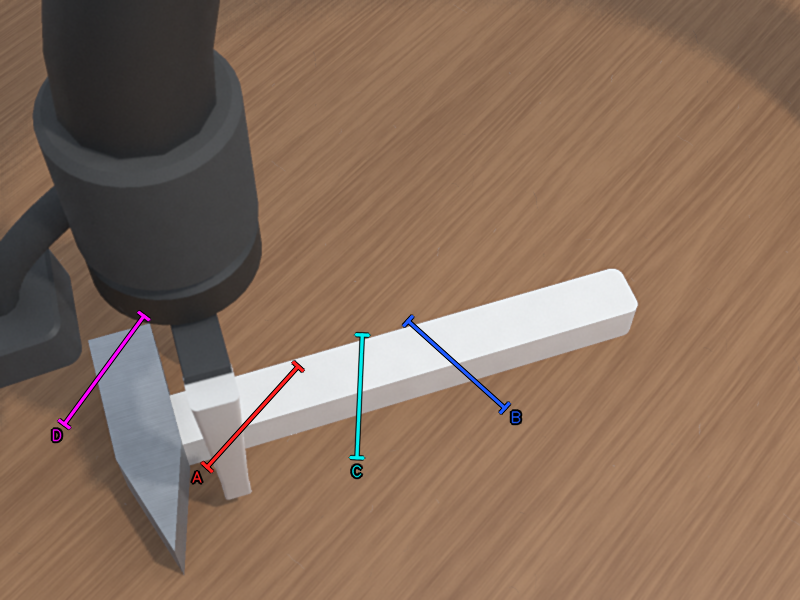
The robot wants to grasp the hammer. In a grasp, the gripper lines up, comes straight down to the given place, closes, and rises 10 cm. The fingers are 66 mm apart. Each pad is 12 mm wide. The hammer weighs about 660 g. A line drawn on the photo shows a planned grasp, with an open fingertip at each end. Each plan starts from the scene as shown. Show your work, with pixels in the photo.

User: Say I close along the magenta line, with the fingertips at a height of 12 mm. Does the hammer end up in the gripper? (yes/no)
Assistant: Open fingertips: (64, 424) and (143, 316)
Way in: clear.
The fingers overlap it by 17 mm from their tips.
They meet a corner or a slope.
That's too steep for friction to hold.
Answer: no

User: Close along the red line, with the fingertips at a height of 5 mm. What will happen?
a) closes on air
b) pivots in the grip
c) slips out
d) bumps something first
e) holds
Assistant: Open fingertips: (207, 467) and (298, 366)
Way in: a finger hits the hammer at (180, 447).
Answer: d
